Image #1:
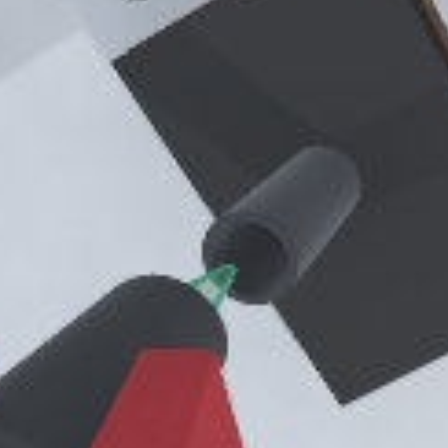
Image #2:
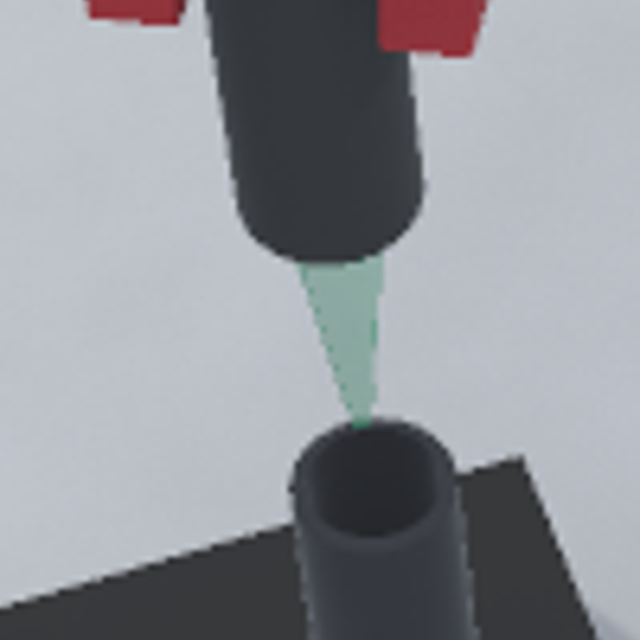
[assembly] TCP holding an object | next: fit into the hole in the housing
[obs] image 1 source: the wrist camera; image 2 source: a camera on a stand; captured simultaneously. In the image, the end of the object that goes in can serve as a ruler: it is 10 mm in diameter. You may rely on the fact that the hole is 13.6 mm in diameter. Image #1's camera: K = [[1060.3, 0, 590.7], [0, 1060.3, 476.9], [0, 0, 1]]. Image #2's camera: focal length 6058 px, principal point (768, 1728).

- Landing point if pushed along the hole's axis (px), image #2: (371, 494)
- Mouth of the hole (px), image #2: (373, 482)
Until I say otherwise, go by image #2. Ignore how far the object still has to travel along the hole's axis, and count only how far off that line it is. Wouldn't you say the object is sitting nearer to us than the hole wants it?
Yes
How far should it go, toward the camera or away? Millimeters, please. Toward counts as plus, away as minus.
-1.5 mm
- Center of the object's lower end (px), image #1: (230, 269)
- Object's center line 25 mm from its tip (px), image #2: (338, 251)
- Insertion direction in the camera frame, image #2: [0.02, 0.44, 0.90]
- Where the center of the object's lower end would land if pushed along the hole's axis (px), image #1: (248, 251)
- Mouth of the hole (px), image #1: (249, 260)
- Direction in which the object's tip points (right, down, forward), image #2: [0.03, 0.45, 0.89]
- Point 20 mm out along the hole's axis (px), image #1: (216, 293)
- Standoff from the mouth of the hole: 11.4 mm
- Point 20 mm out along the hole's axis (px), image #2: (356, 352)
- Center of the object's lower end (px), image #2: (361, 421)
